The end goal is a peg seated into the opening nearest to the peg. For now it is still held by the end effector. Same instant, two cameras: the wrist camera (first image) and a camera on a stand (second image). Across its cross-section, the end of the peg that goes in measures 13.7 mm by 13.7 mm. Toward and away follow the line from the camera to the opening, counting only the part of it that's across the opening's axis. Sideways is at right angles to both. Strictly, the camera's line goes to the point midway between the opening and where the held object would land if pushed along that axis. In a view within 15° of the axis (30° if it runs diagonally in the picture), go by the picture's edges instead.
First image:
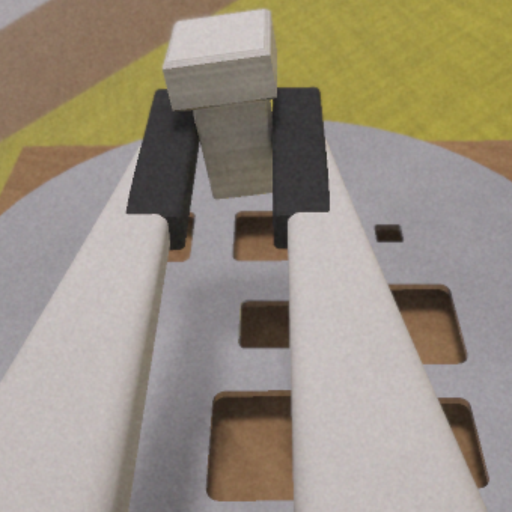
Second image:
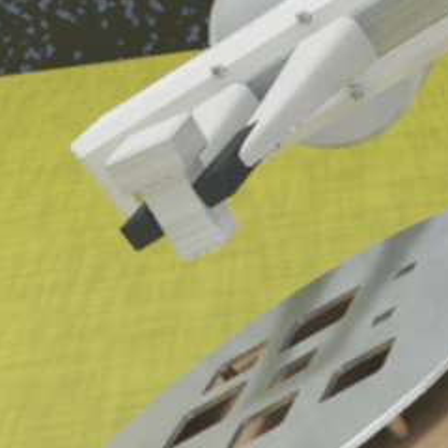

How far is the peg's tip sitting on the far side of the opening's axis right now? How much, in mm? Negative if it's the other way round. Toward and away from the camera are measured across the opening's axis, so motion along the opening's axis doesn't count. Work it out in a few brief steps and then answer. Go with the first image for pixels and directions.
The first image: leading end at (247, 177), opening at (271, 323)
The second image: leading end at (211, 243), opening at (292, 367)
Let g be the gap along the axis, d the offset away from the first image's camera, and s the offset to the right in the first image
s ≈ -4.2 mm
In the first image it looks 29.1 mm out along the axis: 0.68 g + 0.73 d + 0.01 s = 29.1
In the second image it looks 38.9 mm out along the axis: 0.97 g - 0.22 d + 0.11 s = 38.9
Solving: g = 41.0 mm, d = 1.8 mm
So: 1.8

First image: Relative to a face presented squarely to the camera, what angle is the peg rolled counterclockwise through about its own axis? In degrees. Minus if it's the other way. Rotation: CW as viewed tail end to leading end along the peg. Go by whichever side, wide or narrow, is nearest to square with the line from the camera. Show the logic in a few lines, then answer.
Across its leading end, its midline runs from (214, 181) to (280, 172)
Square to the camera, that would run from (214, 183) to (280, 170)
So it's rolled about 8° clockwise
So: -8

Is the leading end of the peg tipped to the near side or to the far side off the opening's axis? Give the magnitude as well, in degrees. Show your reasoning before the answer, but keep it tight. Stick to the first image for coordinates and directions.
If it were straight, the peg would be seen about 54° from end-on
It's seen about 56° from end-on
Its tail end leans 56 - 54 = 2° to the far side, so its leading end points to the near side
So: 2° to the near side
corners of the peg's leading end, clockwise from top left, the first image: (216, 162), (280, 154), (280, 192), (212, 201)
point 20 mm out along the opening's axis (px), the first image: (270, 258)
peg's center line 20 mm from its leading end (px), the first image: (230, 93)
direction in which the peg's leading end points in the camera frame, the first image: [0.15, 0.86, 0.49]
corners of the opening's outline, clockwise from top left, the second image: (278, 367), (319, 344), (306, 368), (264, 391)
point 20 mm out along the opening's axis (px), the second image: (248, 310)
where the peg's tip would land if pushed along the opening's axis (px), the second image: (303, 363)
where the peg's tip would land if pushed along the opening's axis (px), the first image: (253, 318)
